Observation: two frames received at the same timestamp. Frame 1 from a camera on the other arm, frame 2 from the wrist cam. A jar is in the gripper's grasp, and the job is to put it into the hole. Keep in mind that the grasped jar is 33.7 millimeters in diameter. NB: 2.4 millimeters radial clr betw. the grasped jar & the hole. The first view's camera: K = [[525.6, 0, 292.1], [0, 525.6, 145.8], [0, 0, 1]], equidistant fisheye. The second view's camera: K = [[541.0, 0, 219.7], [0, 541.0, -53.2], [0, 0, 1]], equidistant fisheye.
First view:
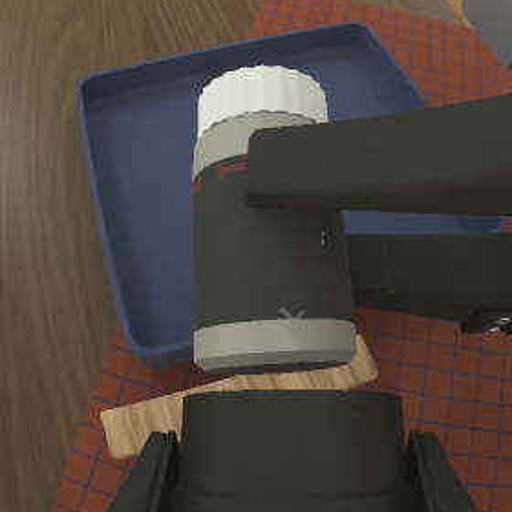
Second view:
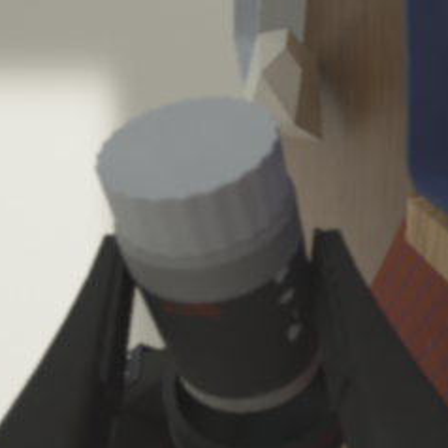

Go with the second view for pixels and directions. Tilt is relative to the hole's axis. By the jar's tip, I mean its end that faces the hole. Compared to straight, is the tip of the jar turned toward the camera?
Yes
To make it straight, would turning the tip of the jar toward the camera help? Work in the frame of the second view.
No
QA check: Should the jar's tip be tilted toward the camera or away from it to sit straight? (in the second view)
The tip should be tilted 4° away from the camera.
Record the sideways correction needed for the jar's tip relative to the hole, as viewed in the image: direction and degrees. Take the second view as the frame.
Left, 6°
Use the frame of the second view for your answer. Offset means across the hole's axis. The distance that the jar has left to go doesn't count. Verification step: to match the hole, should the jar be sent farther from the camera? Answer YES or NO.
NO
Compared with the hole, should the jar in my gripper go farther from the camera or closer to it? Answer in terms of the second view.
It should go closer to the camera.
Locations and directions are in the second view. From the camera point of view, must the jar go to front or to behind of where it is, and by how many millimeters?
To front, 3 mm
